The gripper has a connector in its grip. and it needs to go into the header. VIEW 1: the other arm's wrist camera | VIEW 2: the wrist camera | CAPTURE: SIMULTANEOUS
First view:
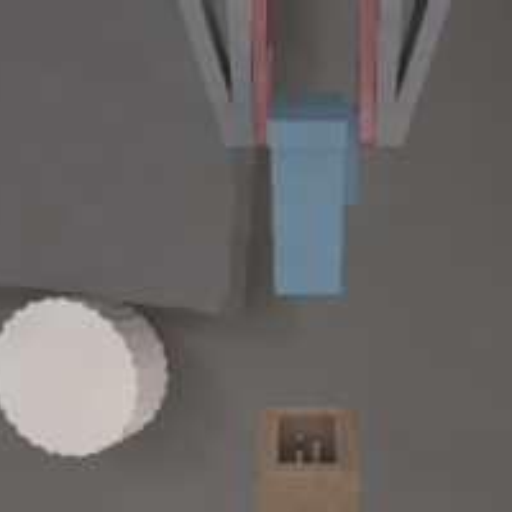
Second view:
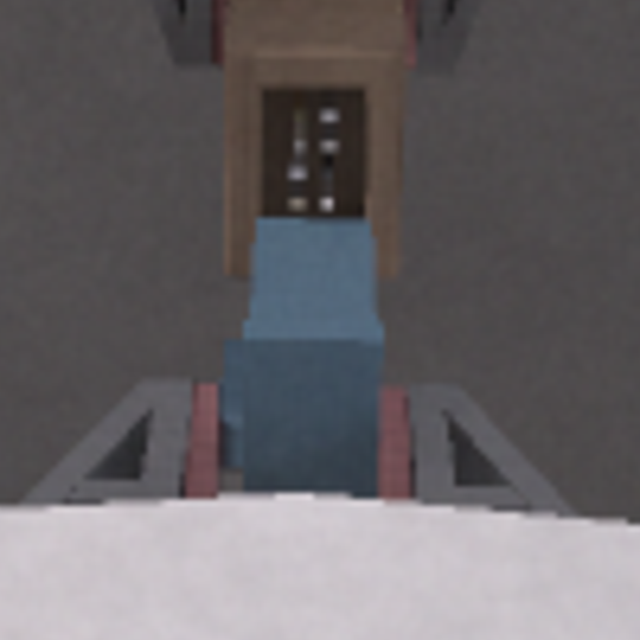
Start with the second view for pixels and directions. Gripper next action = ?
It's lined up and straight, so push it straight in.
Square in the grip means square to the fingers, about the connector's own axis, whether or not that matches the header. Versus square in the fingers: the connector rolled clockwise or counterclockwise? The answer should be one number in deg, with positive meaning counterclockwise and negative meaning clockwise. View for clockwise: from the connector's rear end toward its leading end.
0
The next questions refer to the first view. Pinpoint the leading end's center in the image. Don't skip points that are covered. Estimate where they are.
(307, 277)
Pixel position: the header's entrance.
(307, 437)
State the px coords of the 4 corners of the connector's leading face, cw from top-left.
(277, 259), (337, 259), (340, 297), (274, 297)
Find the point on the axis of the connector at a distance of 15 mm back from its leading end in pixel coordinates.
(307, 116)
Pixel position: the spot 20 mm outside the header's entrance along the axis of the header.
(307, 265)
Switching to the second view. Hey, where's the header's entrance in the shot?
(313, 169)
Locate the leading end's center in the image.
(312, 304)
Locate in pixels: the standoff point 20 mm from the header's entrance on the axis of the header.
(312, 314)
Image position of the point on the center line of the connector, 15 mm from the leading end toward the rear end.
(311, 438)
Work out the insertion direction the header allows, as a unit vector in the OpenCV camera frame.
[-0.01, -0.54, 0.84]
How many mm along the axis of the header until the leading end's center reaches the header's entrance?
18.7 mm
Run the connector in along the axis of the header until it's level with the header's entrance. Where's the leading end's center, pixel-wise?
(313, 169)
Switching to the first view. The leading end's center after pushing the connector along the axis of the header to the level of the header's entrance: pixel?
(307, 437)
